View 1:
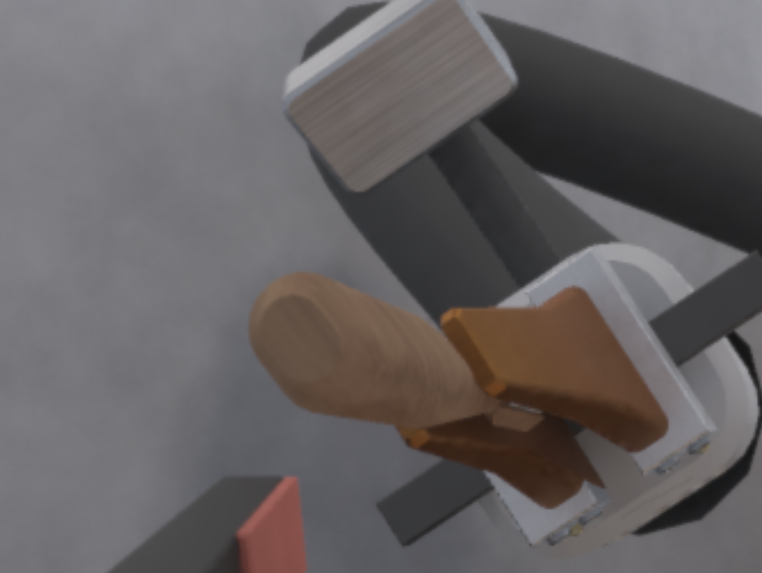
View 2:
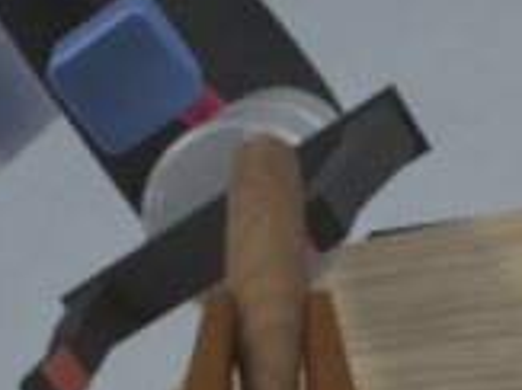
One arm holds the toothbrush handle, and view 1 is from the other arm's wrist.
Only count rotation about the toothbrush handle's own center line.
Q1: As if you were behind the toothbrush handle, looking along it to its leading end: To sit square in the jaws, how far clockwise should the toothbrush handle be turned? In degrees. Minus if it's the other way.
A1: -6.0
